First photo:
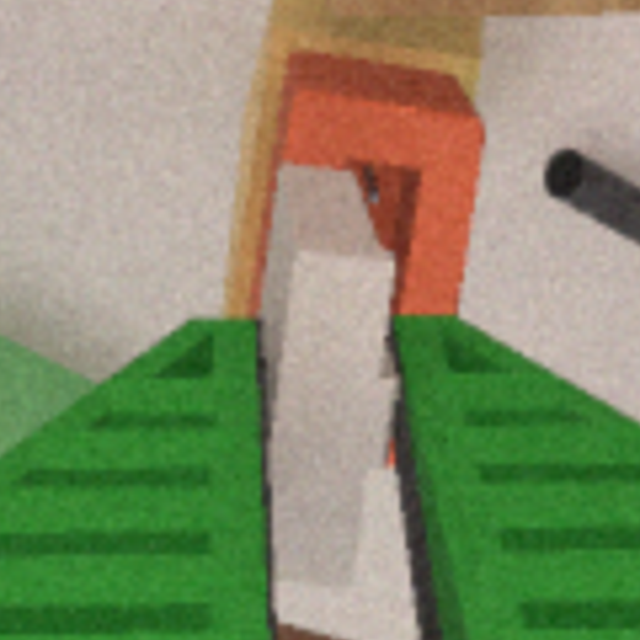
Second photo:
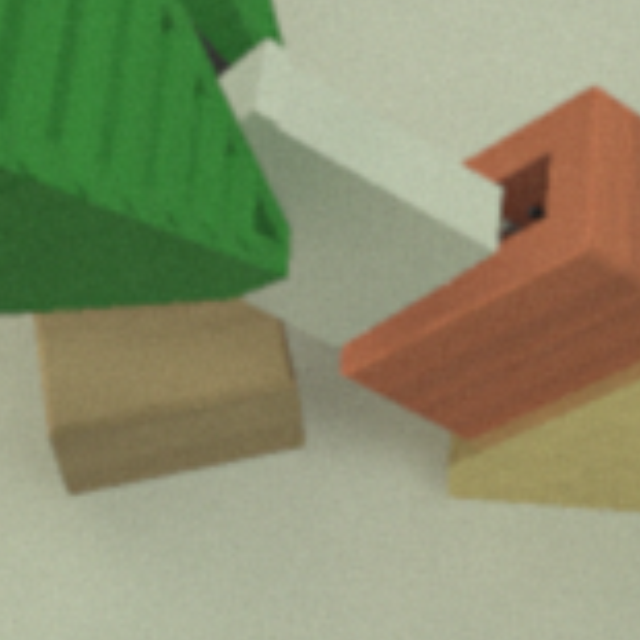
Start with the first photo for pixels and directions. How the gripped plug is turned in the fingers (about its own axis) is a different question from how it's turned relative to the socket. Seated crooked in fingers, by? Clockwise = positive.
+9°
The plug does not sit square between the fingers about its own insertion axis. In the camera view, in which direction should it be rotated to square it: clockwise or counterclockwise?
Counterclockwise
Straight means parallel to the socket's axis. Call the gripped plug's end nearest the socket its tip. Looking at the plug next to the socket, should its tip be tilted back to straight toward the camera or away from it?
Its tip should be tilted back toward the camera.
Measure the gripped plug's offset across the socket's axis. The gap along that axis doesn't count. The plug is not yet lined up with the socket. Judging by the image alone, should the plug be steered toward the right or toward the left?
Toward the right
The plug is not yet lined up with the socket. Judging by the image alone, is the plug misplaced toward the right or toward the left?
Toward the left
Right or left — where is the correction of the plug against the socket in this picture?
Right
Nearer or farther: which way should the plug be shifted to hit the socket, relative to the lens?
Farther
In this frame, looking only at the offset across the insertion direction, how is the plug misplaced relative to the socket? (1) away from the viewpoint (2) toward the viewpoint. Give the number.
2
